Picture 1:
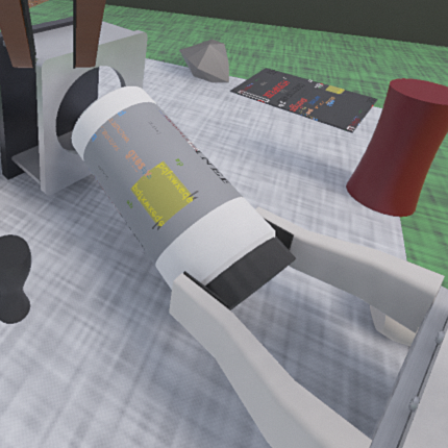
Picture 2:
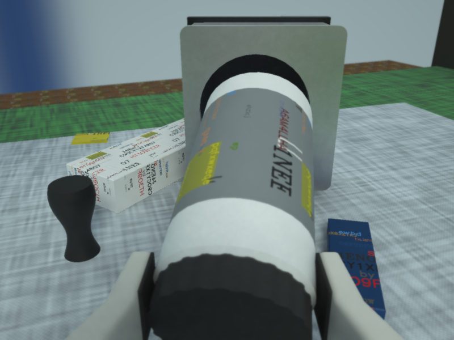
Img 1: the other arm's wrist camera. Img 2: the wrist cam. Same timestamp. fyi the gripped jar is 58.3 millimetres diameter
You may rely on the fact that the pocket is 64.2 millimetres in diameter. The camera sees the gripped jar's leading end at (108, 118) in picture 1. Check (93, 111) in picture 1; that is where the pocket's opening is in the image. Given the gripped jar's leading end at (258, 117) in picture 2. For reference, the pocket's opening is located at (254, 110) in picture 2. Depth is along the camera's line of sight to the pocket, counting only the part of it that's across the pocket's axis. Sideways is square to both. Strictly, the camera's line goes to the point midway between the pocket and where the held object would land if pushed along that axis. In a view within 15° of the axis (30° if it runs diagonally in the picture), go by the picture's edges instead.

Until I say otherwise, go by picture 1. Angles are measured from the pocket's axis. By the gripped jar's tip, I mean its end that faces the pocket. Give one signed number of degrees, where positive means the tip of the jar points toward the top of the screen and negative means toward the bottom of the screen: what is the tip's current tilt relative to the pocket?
19.1
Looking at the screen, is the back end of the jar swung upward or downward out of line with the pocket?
downward
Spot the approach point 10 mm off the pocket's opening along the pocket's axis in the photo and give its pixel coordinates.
(103, 117)
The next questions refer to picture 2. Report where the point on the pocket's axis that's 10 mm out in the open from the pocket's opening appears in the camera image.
(255, 115)
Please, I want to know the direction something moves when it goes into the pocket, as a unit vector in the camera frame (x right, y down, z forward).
[0.01, -0.41, 0.91]
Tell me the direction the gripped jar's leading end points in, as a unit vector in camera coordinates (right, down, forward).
[0.13, -0.68, 0.72]
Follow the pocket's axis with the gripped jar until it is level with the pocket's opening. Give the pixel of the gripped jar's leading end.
(257, 110)
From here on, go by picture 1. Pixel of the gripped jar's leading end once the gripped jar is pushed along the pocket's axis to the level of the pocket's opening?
(95, 110)
